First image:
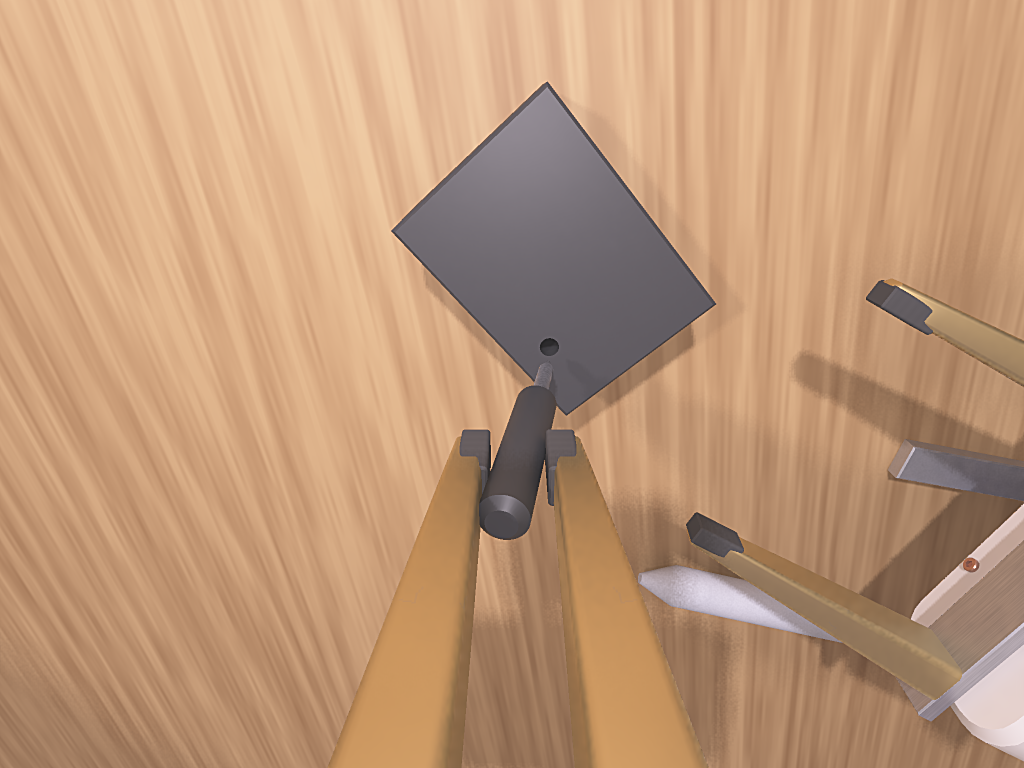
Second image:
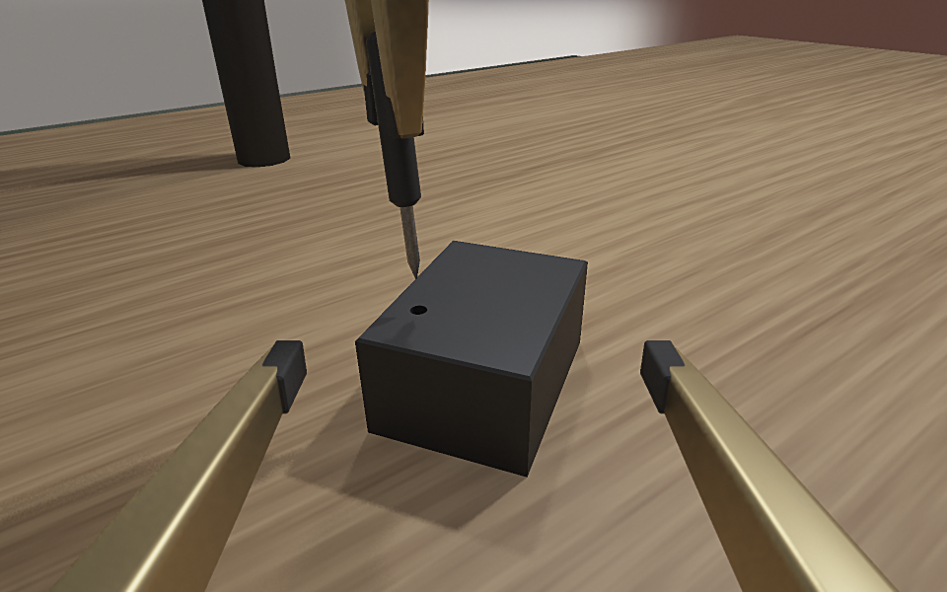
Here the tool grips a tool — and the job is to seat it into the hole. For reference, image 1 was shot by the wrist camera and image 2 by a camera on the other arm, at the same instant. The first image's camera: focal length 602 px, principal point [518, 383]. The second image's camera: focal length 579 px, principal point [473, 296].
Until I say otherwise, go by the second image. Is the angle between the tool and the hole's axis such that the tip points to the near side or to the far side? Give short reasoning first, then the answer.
Tip at [416, 278]
30 mm back along its center line: [404, 190]
If it were straight, that would be at [410, 193]
The difference has a component of 4.9 px to the far side
At about 1.12 px/mm, that's 4.9 / 1.12 = 4.4 mm
Its back end leans asin(4.4 / 30) = 8° that way, so its tip points to the near side
=> near side

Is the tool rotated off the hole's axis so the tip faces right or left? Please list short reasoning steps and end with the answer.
Tip at [416, 278]
30 mm back along its center line: [404, 190]
If it were straight, that would be at [410, 193]
The difference has a component of 5.7 px left
At about 3.22 px/mm, that's 5.7 / 3.22 = 1.8 mm
Its back end leans asin(1.8 / 30) = 3° that way, so its tip points right
=> right

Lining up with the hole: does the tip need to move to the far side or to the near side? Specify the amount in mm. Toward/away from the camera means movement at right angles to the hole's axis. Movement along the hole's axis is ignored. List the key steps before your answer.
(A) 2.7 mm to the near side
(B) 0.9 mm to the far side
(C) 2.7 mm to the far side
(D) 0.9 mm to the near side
The second image: tip at [416, 278], hole at [418, 310]
The first image: tip at [548, 361], hole at [549, 347]
Let g be the gap along the axis, d the offset away from the second image's camera, and s the offset to the right in the second image
s ≈ -0.1 mm
In the second image it looks 10.5 mm out along the axis: 0.85 g + 0.52 d = 10.5
In the first image it looks -0.8 mm across the axis (right is positive): -0.87 d + 0.48 s = -0.8
Solving: g = 11.8 mm, d = 0.9 mm
=> D

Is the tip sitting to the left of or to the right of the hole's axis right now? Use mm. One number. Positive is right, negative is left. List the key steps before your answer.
Tip at [416, 278], hole at [418, 310]
Gap along the axis ≈ 11.8 mm
Pushed straight in, it lands at [418, 308]
Its miss has a component of 0.2 px left
Scale that way ≈ 2.92 px/mm
Offset = 0.2 / 2.92 = 0.1 mm
=> -0.1
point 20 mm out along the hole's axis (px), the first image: [552, 373]
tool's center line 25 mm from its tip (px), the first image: [537, 399]
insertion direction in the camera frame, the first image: [0.00, -0.43, 0.90]
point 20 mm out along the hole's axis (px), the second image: [414, 257]
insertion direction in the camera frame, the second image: [0.01, 0.86, 0.51]
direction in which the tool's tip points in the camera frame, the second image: [0.09, 0.92, 0.38]
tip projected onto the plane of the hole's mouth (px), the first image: [546, 346]

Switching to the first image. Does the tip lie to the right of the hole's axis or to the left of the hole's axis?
left

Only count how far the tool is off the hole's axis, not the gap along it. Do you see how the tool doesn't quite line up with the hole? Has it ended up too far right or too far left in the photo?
It's ended up too far left.
